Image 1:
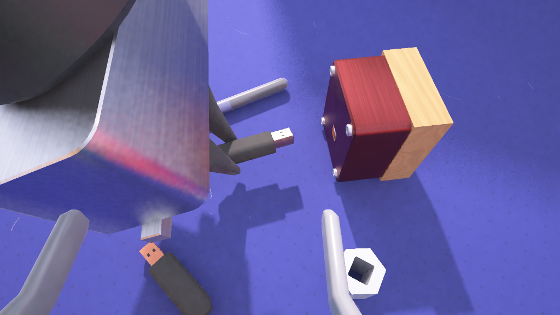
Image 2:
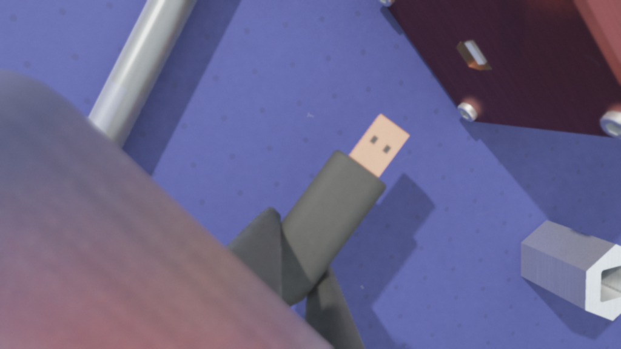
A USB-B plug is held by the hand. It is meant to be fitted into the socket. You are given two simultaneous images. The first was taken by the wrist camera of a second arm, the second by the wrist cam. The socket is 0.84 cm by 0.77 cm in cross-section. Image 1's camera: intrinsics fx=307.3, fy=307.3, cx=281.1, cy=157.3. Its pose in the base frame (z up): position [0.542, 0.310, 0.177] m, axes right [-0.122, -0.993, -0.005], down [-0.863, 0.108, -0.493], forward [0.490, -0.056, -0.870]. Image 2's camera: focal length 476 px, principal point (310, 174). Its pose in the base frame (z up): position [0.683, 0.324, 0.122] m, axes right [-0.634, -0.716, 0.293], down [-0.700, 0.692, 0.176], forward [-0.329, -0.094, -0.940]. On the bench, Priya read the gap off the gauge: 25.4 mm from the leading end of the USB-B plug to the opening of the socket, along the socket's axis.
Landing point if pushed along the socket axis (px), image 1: (333, 131)
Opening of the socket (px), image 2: (472, 56)
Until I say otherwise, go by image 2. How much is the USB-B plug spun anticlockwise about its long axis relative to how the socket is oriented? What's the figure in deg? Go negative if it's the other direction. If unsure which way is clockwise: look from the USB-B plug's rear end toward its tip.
19
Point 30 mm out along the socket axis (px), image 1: (284, 138)
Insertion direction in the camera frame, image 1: [0.99, -0.11, 0.06]
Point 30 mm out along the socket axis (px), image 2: (382, 143)
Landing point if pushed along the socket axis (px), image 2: (468, 51)
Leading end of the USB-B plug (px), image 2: (392, 125)
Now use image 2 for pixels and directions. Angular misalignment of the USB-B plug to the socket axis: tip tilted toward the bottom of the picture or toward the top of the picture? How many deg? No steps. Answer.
9° up
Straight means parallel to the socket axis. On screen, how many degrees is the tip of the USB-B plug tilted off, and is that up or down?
9°, up
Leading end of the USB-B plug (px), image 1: (291, 136)
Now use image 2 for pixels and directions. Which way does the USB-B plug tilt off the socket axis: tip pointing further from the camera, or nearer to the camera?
Nearer
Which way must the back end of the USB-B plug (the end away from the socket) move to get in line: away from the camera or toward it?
Toward it
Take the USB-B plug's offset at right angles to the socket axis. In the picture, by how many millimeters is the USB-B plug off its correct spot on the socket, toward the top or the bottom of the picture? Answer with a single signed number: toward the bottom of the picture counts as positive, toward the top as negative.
-1 mm
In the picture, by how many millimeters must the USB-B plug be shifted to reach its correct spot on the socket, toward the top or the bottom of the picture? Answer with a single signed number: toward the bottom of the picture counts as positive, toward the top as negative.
+1 mm
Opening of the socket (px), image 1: (334, 133)
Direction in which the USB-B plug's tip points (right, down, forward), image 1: [0.95, -0.28, 0.12]
